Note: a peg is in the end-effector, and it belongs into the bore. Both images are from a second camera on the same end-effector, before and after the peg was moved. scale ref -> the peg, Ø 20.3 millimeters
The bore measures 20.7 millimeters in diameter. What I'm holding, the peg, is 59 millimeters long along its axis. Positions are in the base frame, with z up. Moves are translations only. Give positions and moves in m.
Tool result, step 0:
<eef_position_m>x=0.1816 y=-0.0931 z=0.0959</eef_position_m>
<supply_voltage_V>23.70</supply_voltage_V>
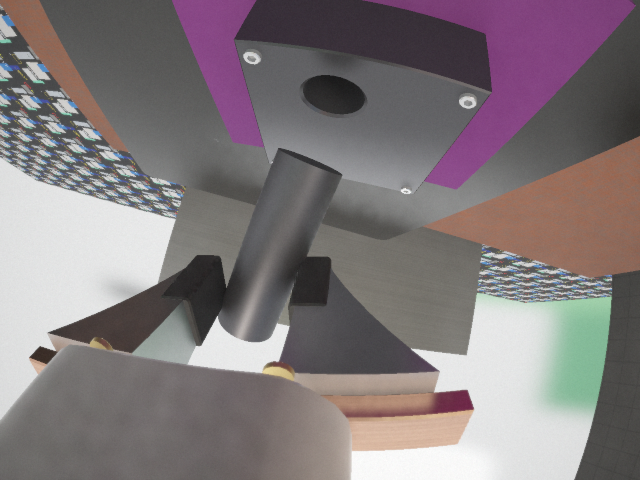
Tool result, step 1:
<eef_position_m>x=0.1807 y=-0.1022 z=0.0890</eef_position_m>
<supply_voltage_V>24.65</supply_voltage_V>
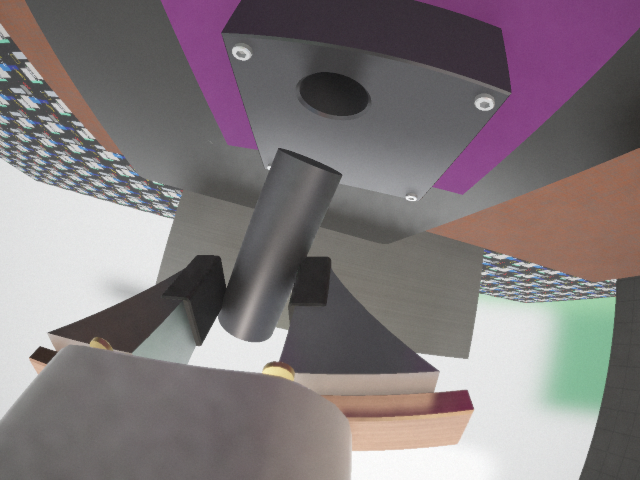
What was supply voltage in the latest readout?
24.65 V
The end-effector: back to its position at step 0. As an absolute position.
x=0.1816 y=-0.0931 z=0.0959
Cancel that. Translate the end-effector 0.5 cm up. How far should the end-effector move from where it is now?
x=0.0000 y=0.0000 z=0.0050
